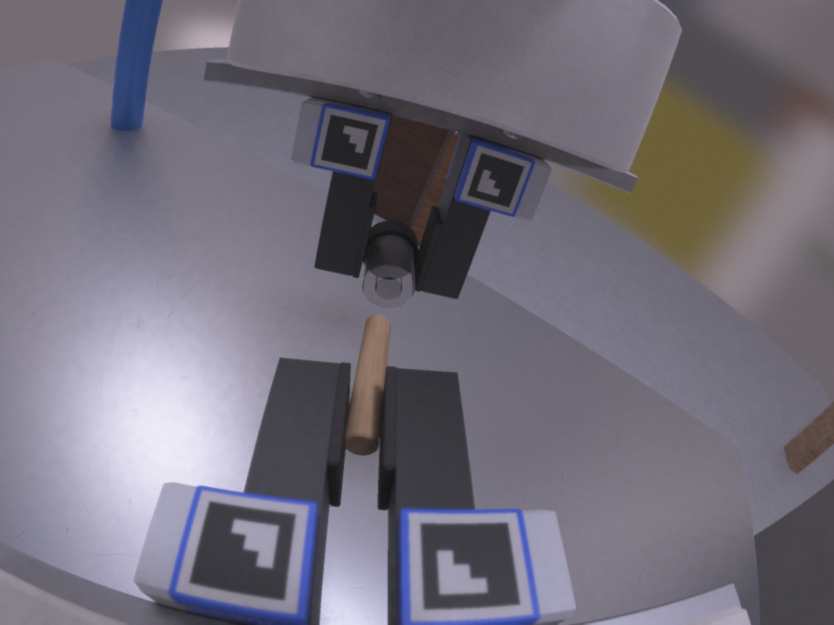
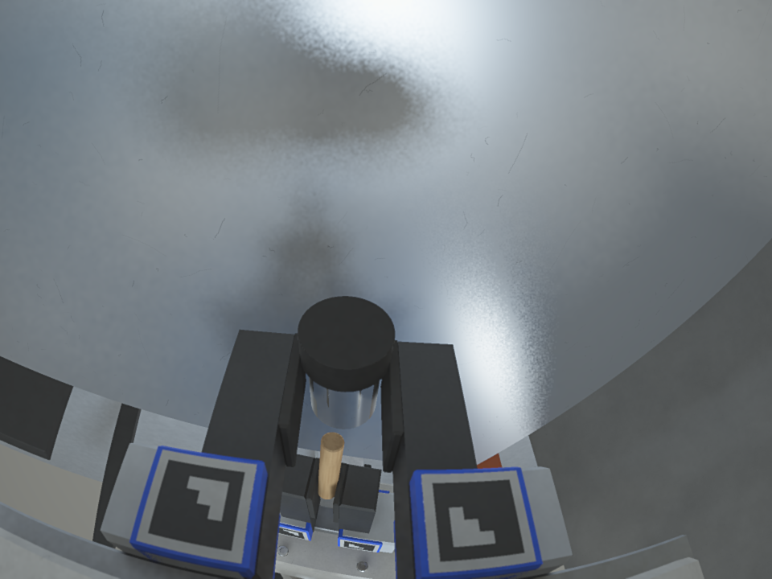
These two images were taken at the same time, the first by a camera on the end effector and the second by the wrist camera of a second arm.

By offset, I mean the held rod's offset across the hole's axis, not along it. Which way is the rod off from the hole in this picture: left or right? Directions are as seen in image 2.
left

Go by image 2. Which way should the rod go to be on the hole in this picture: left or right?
right

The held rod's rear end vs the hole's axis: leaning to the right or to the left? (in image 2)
left

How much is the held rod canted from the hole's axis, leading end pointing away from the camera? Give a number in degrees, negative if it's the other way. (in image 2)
+3

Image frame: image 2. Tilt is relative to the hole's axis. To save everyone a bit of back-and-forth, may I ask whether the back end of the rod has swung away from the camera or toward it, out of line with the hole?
Toward

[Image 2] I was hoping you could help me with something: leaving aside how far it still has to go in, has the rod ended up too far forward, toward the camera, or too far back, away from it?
forward
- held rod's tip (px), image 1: (378, 324)
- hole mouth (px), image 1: (388, 288)
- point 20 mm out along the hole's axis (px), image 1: (386, 334)
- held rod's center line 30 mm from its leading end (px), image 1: (364, 414)
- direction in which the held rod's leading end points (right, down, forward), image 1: [0.02, -0.56, 0.83]
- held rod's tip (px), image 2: (332, 441)
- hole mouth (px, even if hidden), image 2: (343, 401)
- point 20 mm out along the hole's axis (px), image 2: (342, 438)
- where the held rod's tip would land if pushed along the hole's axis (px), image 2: (332, 407)
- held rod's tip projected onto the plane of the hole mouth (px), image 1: (381, 281)

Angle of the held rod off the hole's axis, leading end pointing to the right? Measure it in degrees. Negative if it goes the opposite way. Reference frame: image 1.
+3

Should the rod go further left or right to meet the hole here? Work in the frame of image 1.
right

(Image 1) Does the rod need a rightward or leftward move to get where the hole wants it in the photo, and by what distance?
Rightward, 2.2 mm
